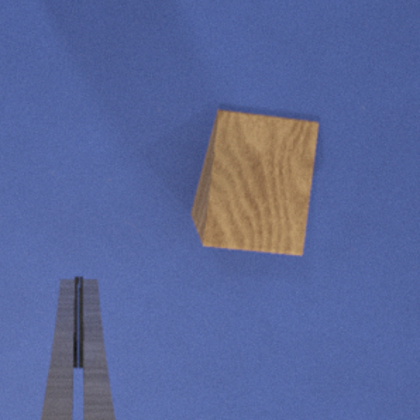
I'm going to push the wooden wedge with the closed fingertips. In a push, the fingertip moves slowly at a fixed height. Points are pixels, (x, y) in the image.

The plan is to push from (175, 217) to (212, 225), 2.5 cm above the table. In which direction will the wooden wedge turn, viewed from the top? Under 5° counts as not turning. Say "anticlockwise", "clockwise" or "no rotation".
anticlockwise
